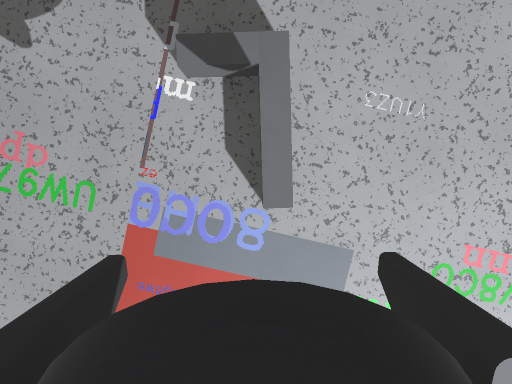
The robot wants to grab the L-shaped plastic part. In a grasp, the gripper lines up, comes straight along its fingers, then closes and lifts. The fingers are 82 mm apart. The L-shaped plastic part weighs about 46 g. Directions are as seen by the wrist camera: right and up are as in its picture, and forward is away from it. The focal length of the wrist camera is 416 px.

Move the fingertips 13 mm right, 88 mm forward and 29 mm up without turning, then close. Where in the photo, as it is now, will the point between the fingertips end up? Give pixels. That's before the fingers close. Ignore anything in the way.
(278, 183)

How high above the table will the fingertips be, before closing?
4 mm

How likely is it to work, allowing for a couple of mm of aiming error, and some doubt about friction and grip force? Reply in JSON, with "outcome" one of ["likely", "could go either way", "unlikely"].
{"outcome": "likely"}
